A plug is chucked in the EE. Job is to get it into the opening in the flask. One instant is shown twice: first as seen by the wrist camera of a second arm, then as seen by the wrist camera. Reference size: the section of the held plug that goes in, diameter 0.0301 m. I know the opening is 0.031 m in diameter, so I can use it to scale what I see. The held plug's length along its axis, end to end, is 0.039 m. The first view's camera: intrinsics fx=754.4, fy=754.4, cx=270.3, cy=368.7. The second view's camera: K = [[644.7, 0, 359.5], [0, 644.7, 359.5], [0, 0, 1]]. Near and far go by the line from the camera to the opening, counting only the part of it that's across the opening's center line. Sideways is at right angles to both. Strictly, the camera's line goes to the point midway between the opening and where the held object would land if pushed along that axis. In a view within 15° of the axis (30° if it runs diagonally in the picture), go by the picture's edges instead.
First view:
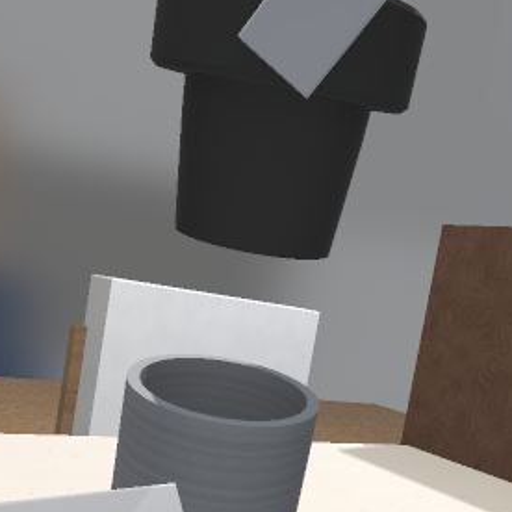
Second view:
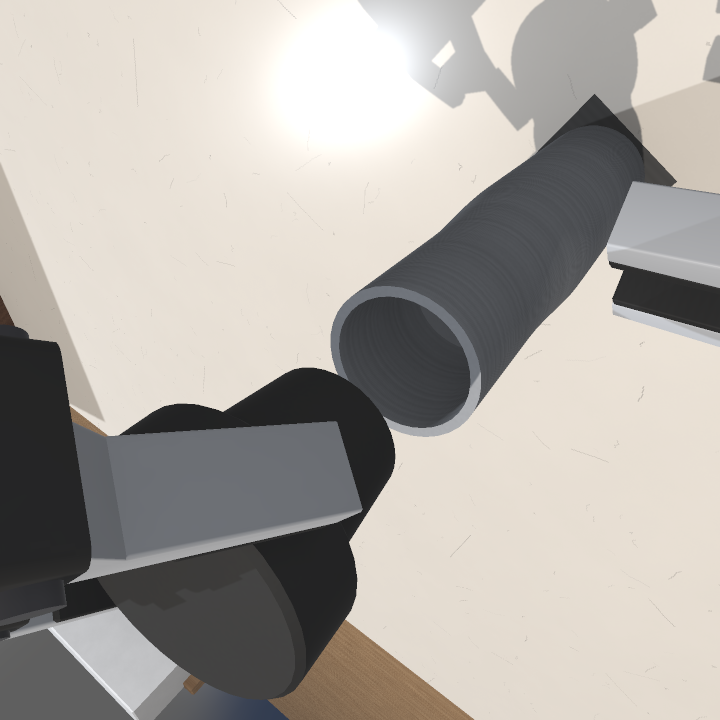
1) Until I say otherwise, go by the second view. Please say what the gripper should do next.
It's lined up and straight, so guide it straight in.
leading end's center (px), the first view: [252, 239]
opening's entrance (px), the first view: [224, 386]
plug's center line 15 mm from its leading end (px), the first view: [268, 151]
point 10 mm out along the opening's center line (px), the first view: [233, 334]
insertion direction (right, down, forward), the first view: [-0.18, 0.94, 0.30]
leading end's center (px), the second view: [329, 433]
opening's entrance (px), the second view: [401, 365]
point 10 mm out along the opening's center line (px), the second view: [377, 388]
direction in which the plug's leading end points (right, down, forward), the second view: [0.50, -0.45, 0.74]
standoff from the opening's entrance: 27.2 mm
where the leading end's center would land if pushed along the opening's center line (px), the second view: [399, 364]
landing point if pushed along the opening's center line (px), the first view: [226, 386]
